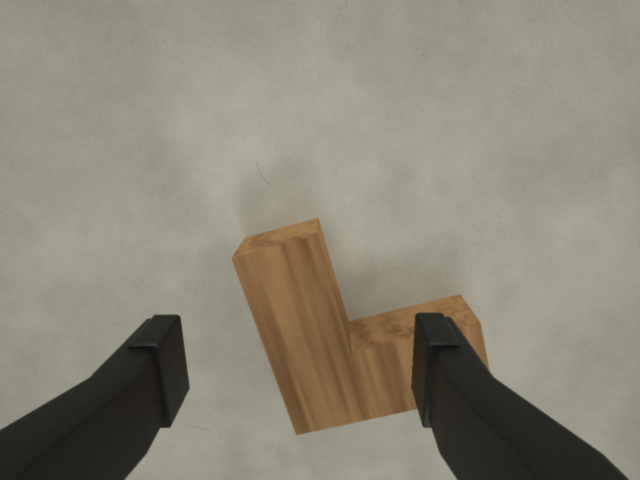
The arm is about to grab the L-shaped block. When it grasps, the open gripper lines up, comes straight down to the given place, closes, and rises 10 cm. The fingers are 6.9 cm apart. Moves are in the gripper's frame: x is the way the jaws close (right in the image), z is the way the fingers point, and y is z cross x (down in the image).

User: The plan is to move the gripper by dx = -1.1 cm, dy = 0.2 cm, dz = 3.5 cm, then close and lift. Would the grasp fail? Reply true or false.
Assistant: true

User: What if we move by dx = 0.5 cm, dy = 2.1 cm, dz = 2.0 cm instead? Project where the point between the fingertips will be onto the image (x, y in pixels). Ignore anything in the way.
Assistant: (317, 373)
